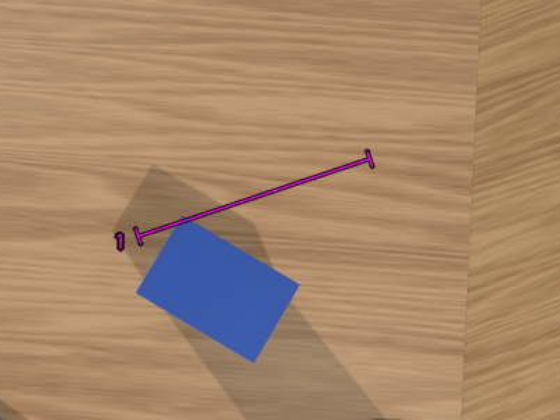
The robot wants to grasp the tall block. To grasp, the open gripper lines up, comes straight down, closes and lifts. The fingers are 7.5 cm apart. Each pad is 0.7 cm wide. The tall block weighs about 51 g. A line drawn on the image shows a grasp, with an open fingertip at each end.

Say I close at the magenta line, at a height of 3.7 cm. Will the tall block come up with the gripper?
No
